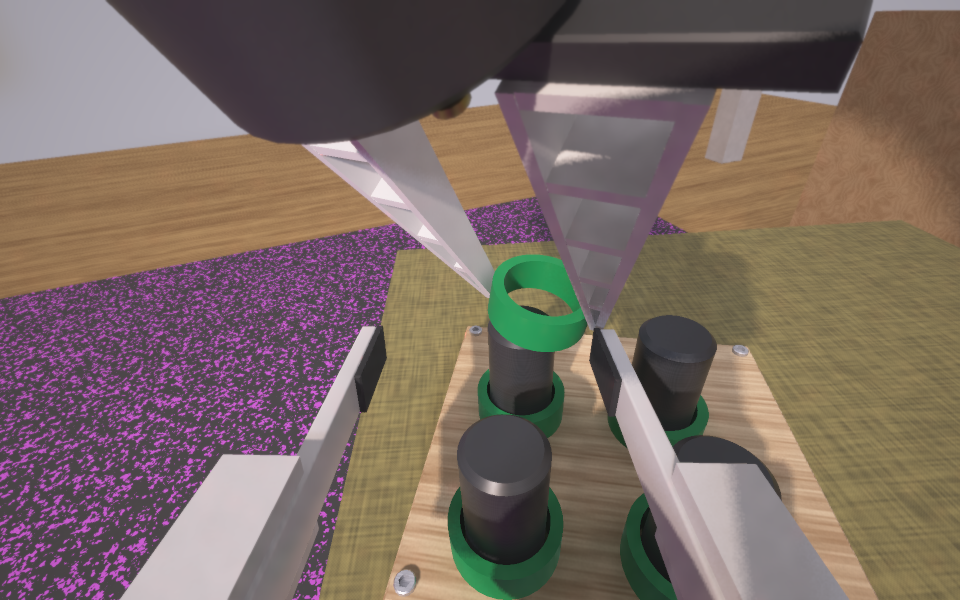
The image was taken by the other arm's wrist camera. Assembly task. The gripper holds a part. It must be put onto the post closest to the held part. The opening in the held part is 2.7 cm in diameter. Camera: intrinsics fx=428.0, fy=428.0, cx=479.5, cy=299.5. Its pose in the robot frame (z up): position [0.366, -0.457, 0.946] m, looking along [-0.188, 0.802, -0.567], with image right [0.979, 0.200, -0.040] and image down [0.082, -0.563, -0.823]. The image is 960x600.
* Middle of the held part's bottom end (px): (536, 314)
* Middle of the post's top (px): (521, 322)
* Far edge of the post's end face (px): (522, 305)
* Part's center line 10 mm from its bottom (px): (542, 292)
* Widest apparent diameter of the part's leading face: 100 px
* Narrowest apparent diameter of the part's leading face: 68 px
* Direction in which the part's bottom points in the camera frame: [-0.11, 0.72, 0.68]
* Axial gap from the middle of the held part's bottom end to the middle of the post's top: 3.8 mm
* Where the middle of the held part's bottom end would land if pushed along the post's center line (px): (536, 322)
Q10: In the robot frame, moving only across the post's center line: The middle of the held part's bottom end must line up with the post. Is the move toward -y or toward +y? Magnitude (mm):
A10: -y, 0.5 mm
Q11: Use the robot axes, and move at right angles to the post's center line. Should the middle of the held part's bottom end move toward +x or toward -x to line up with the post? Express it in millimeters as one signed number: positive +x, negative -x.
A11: -5.0
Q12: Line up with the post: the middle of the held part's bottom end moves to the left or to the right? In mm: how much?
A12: Left, 5.0 mm
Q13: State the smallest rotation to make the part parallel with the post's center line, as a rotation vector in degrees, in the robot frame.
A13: [-7, -10, 0]
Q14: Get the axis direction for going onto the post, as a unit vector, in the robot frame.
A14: [0.00, 0.00, -1.00]
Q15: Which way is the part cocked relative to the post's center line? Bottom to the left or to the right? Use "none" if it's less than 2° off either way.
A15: Left
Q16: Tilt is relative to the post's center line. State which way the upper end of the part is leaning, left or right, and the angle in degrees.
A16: Right, 10 degrees
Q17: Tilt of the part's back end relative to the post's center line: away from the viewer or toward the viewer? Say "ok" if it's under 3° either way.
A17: Toward
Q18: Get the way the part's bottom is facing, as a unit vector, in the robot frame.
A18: [-0.18, 0.12, -0.98]
